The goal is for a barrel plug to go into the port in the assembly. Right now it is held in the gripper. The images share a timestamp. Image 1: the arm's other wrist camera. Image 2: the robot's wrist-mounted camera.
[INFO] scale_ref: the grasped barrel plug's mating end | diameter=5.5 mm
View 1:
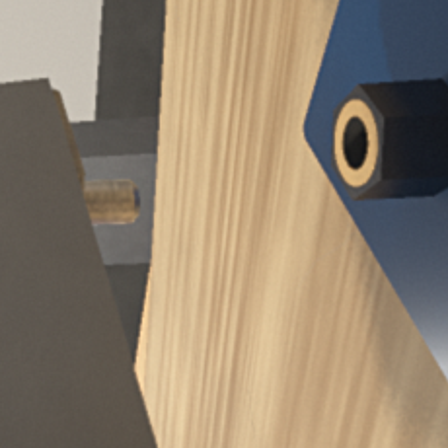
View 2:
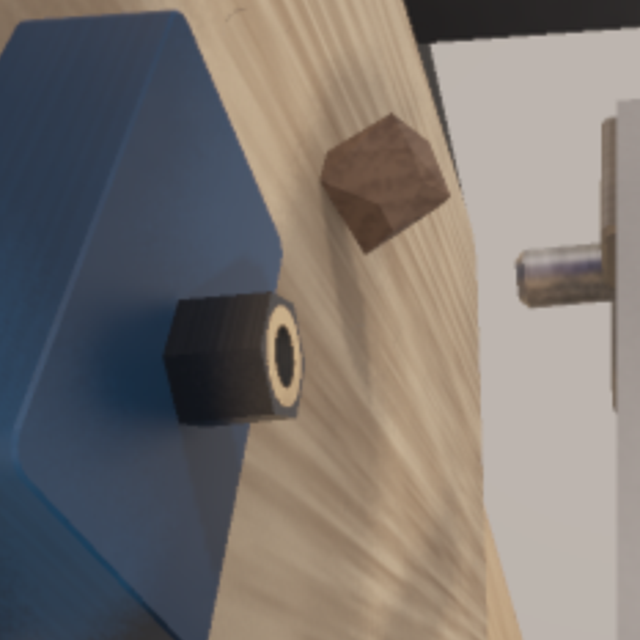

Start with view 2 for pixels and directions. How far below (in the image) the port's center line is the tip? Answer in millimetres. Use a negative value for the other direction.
-5.2
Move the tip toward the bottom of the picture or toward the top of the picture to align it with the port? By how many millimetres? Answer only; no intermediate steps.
Down, 5.2 mm
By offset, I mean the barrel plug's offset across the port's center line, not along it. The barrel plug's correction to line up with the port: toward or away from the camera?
Away
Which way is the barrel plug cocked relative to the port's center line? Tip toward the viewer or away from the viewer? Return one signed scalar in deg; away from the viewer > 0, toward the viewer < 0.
-1
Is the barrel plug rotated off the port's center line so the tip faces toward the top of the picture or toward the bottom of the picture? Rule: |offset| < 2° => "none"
none
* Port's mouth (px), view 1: [355, 143]
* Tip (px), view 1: [136, 200]
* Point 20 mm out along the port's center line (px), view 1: [171, 153]
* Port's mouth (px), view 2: [284, 356]
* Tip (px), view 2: [517, 280]
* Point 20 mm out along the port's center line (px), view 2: [493, 336]
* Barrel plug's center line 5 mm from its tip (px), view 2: [572, 275]
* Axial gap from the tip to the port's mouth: 23.2 mm
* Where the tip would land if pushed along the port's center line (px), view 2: [261, 302]
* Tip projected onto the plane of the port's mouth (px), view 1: [335, 191]
